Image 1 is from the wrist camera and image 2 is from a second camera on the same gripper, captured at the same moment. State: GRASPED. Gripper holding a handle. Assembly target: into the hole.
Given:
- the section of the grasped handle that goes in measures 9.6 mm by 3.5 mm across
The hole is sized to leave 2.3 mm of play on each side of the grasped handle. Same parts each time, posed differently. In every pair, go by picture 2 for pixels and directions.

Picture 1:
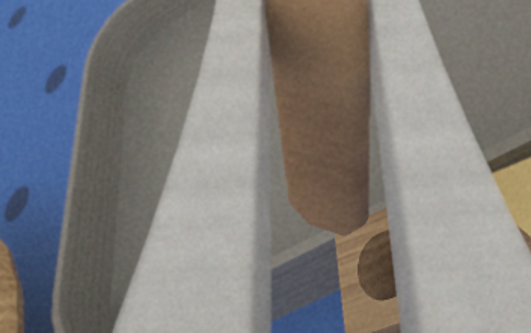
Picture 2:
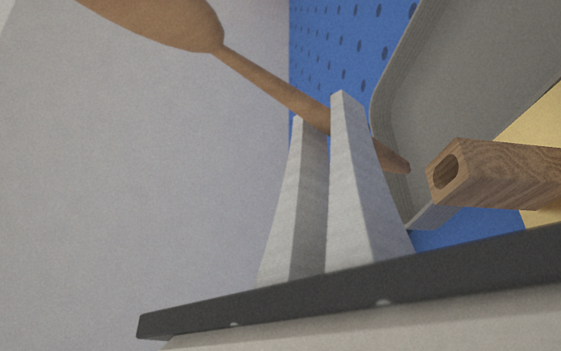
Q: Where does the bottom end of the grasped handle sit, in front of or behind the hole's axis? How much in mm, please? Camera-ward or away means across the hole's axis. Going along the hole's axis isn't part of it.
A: behind, 2.3 mm
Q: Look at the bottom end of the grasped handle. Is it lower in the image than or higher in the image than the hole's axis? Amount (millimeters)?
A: lower, 0.6 mm

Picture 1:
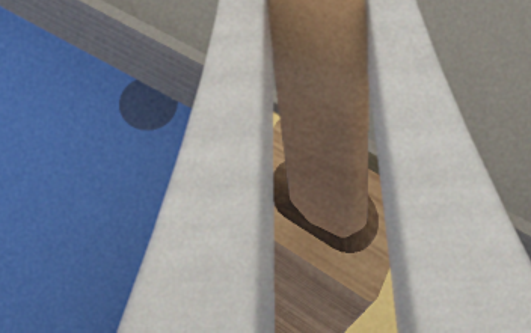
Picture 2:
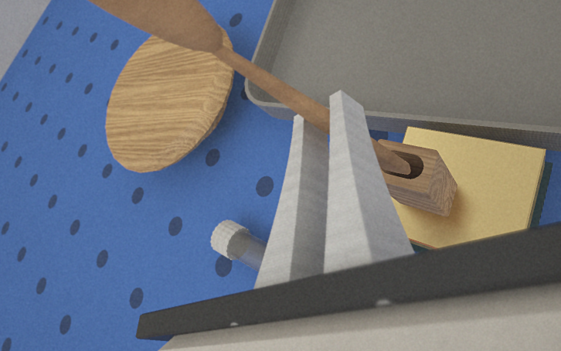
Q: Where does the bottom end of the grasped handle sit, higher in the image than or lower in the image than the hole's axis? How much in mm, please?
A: lower, 2.4 mm
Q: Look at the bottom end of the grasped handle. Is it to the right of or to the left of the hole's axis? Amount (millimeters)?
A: right, 0.5 mm
